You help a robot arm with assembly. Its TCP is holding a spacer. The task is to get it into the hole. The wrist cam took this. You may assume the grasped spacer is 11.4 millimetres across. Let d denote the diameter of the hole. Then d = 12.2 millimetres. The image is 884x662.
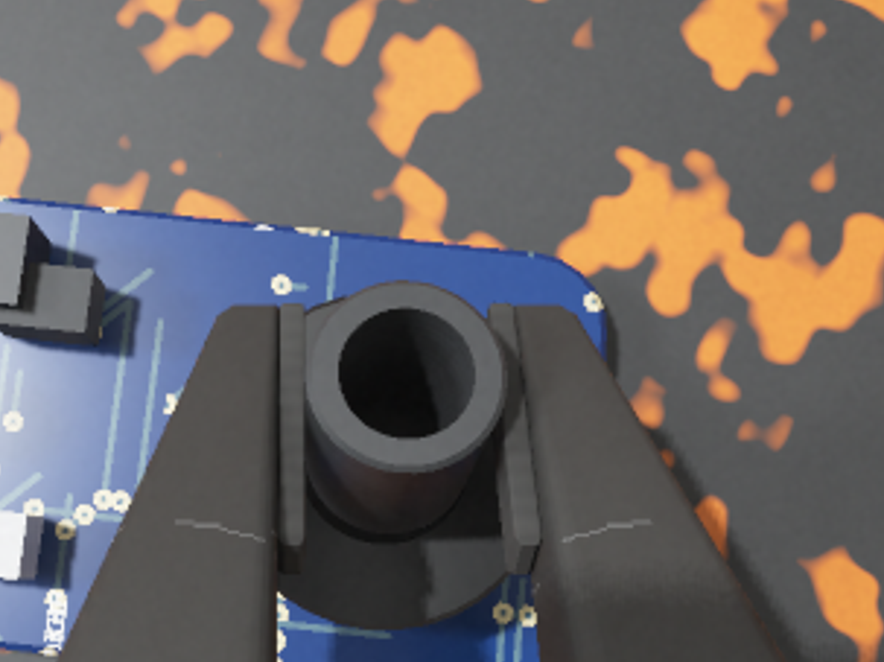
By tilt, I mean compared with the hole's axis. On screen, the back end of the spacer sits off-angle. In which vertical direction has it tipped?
Up
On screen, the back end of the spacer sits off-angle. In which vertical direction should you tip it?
Down
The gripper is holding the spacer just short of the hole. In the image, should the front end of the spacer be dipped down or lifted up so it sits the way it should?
up
